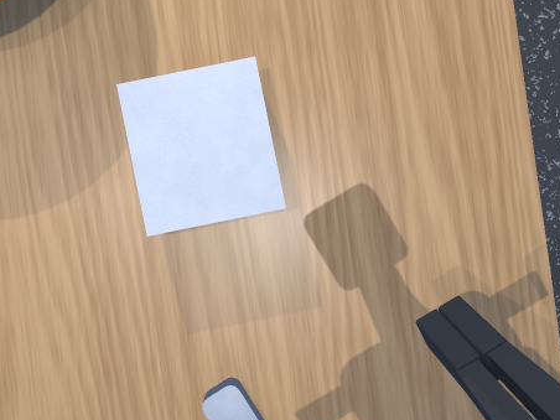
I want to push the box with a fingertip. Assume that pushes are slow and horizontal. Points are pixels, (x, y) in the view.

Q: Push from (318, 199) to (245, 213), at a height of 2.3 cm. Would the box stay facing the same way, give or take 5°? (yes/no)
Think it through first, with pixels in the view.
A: In the view, it goes mostly left.
The center of mass is at (204, 149).
The push's line passes below the center of mass.
Pushing left, below the center of mass, turns it clockwise.
Answer: no
